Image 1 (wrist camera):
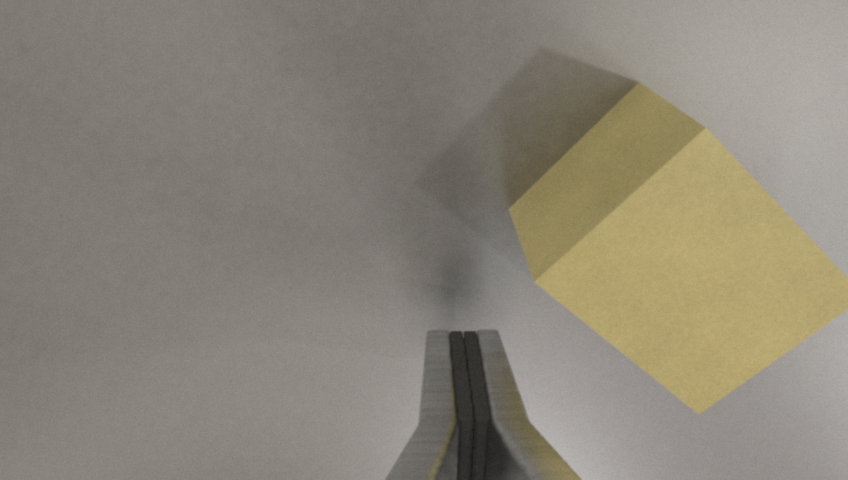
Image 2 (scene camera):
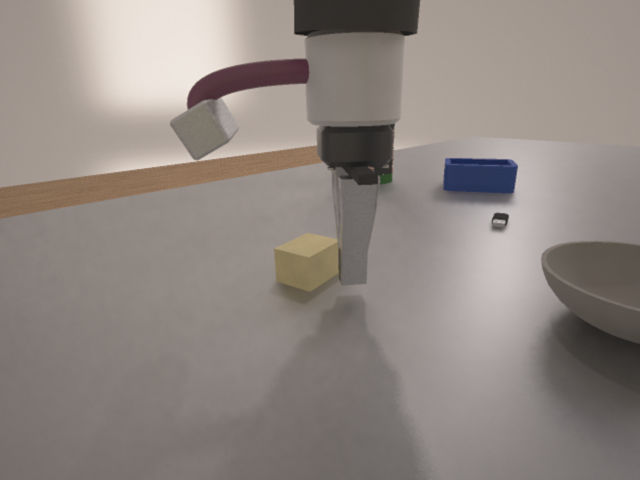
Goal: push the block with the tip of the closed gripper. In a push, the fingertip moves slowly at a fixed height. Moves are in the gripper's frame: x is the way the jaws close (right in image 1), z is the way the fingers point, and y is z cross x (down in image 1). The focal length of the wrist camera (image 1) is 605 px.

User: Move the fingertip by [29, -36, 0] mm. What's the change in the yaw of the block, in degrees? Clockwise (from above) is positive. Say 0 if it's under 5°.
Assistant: 48

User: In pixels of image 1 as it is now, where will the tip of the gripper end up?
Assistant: [629, 204]

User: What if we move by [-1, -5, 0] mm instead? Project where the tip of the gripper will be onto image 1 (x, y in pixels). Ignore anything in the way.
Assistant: [457, 347]

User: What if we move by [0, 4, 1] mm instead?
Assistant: [460, 376]
